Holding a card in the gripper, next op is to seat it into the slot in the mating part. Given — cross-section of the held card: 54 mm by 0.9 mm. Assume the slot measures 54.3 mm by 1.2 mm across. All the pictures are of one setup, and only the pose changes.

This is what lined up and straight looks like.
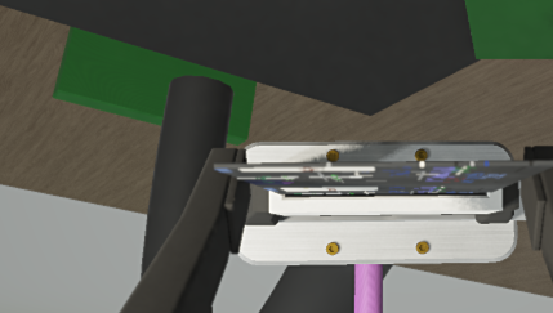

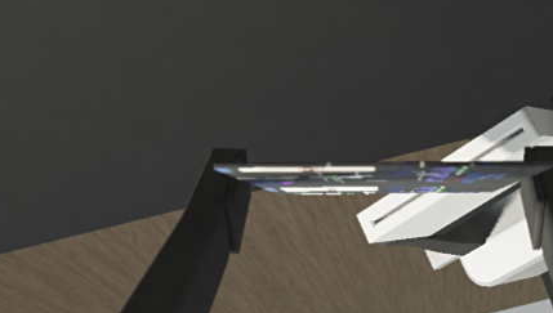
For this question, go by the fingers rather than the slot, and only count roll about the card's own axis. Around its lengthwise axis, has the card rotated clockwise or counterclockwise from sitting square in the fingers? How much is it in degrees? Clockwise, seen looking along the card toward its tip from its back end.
0°

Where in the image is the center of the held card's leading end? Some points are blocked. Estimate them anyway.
(386, 192)

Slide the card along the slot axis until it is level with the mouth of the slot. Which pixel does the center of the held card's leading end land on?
(436, 190)

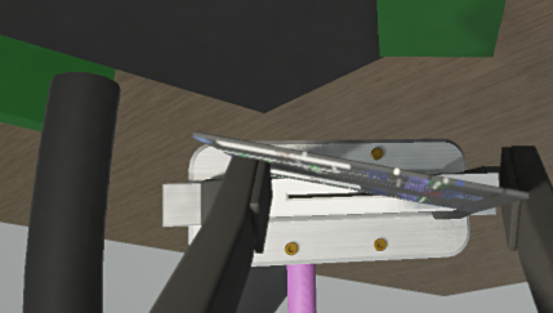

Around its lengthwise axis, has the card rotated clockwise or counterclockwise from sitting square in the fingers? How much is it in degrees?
Clockwise, 11°

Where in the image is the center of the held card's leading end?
(370, 192)

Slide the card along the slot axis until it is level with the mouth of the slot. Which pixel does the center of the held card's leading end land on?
(363, 194)

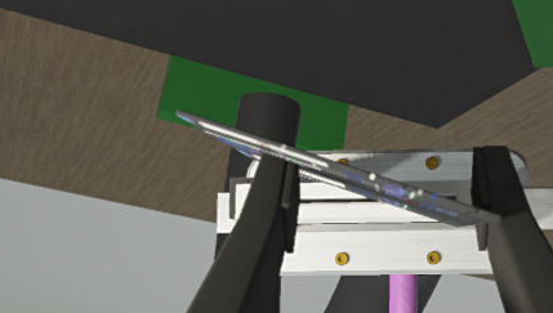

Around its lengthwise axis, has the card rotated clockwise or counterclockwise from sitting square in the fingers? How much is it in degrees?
Clockwise, 19°

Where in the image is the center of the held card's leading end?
(356, 192)

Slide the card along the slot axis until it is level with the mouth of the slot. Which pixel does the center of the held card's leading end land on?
(360, 193)

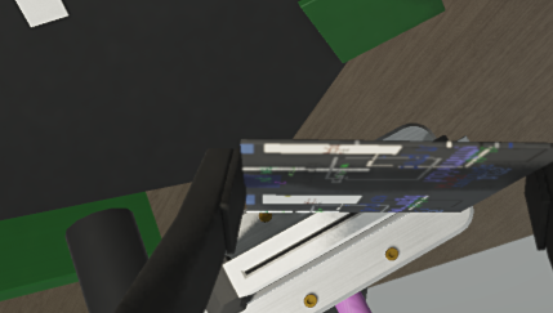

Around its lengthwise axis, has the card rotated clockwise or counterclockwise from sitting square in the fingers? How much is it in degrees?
0°

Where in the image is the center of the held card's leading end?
(355, 211)

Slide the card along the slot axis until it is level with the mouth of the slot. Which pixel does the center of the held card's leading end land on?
(355, 212)

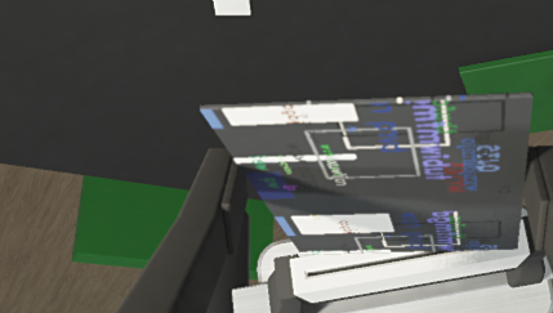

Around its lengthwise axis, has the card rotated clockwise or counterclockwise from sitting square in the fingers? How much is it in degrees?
Clockwise, 1°

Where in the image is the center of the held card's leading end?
(408, 250)

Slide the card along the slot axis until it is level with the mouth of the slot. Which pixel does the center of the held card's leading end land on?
(409, 256)

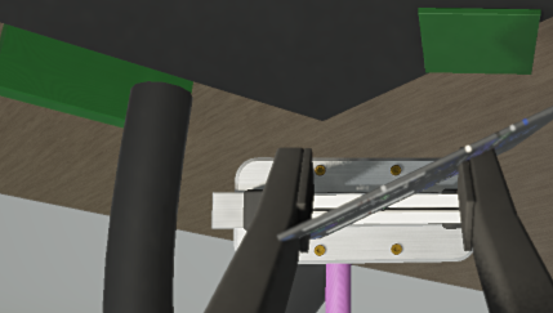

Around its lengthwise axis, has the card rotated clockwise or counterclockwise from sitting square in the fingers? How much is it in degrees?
Counterclockwise, 25°

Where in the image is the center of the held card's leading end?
(416, 191)

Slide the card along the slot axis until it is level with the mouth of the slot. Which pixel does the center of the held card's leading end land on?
(392, 200)

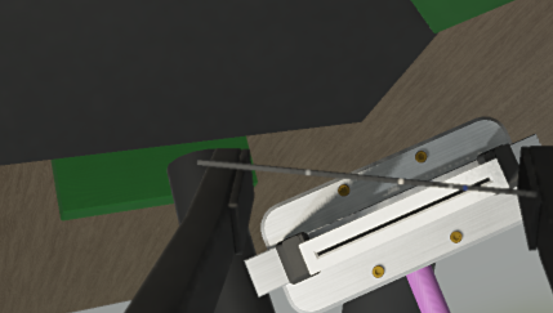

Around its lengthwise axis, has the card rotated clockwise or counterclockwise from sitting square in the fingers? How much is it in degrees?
Clockwise, 6°

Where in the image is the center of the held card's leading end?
(402, 180)

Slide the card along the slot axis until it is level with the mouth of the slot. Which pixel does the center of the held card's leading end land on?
(404, 183)
